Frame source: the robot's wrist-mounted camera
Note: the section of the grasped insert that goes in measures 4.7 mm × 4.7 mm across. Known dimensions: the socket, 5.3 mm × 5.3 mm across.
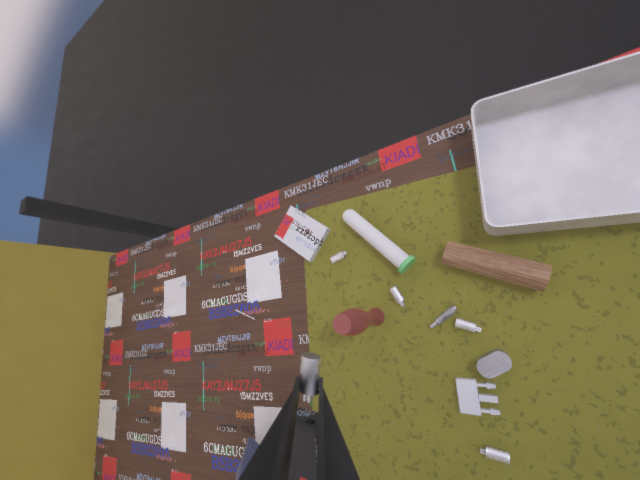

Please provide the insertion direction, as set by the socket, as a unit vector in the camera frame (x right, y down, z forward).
[0.04, 0.99, -0.12]
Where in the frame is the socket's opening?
[310, 421]
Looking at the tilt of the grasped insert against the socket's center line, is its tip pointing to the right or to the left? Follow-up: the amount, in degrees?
Left, 5.5°
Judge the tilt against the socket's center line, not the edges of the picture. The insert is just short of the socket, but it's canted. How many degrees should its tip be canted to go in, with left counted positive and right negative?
-5.5°
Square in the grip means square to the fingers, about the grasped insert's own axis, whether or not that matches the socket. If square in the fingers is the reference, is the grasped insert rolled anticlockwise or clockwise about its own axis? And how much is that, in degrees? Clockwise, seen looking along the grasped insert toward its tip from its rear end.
Unclear from this view: somewhere between 49.0° clockwise and 9.0° anticlockwise. I'd look again from closer, or from another side.
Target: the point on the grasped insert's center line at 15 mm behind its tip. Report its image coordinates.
[309, 376]
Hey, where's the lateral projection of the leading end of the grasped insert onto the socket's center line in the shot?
[310, 400]
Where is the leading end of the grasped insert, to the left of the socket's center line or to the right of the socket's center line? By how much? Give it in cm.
Left, 0.12 cm
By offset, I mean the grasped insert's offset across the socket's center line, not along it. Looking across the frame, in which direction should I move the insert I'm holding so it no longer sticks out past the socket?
To the right.
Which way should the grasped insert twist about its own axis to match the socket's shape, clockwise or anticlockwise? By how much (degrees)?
Unclear from this view: somewhere between 52.0° clockwise and 7.0° anticlockwise. A closer look or another angle would help.
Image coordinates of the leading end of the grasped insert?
[308, 400]
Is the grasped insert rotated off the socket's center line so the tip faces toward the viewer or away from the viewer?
Away
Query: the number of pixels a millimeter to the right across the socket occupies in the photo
1.6
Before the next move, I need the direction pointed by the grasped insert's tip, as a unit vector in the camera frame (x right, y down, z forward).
[-0.06, 1.00, 0.00]
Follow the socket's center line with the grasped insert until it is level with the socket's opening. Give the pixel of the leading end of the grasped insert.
[308, 421]
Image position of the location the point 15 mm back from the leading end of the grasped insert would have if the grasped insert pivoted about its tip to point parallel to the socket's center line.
[307, 374]
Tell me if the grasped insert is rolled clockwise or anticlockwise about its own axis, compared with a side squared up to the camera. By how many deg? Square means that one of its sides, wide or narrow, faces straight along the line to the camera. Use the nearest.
Hard to tell from this view: somewhere between 79.0° clockwise and 21.0° clockwise. A closer look or another angle would help.
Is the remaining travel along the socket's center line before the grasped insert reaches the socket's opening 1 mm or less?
No
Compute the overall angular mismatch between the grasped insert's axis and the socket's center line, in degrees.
9.4°
